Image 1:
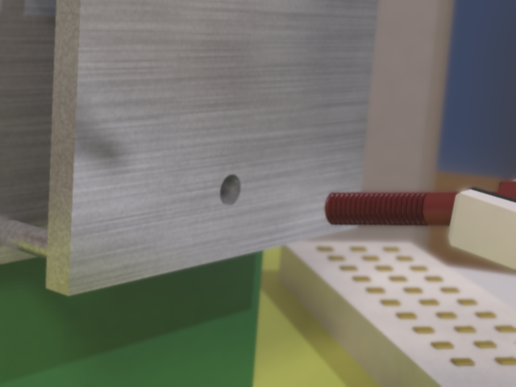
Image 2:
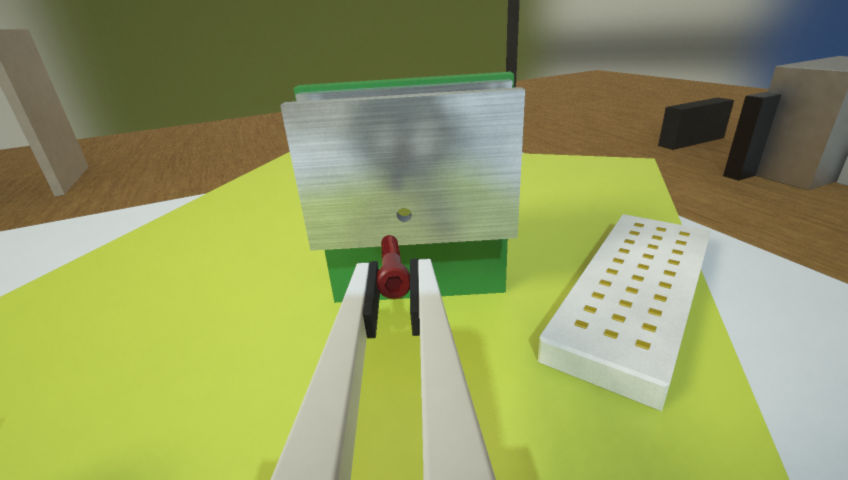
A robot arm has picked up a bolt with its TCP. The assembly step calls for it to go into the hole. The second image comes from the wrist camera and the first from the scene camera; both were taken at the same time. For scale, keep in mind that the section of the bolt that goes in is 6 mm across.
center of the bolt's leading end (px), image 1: (332, 208)
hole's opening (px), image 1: (230, 190)
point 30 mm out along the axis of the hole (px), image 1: (358, 219)
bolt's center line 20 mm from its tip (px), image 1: (437, 209)
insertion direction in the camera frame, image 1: [-0.78, -0.18, 0.60]
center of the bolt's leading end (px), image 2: (389, 242)
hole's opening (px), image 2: (404, 215)
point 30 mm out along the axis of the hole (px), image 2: (402, 251)
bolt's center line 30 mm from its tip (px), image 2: (393, 275)
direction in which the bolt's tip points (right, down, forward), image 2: [-0.11, -0.30, 0.95]
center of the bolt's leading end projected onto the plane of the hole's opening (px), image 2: (392, 211)
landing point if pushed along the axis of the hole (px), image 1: (216, 182)

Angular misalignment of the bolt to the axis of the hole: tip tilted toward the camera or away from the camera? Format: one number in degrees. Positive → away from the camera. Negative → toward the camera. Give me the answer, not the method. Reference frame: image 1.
-3

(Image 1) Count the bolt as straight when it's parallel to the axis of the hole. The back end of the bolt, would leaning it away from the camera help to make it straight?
No

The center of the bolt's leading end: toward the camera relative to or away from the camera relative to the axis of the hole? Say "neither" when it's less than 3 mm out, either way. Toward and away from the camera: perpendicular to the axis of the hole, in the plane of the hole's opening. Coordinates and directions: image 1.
toward

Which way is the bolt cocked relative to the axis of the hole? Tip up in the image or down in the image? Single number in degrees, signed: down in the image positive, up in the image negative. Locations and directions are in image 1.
11

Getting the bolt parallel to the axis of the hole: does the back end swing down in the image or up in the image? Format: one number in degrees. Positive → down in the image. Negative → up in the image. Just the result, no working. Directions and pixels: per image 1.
11

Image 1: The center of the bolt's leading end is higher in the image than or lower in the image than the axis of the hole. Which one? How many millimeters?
higher, 0.9 mm

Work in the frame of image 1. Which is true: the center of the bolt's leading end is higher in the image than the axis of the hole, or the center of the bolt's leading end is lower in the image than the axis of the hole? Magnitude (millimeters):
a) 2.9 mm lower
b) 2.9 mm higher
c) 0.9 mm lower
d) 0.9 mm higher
d

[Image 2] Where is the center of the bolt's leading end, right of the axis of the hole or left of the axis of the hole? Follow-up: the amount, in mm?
left, 4.7 mm

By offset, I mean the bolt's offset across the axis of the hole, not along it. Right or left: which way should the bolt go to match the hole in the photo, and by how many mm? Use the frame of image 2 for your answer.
Right, 4.7 mm

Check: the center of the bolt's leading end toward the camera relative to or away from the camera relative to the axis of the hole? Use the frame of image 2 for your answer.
toward

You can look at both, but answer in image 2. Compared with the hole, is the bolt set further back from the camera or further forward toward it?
Further forward
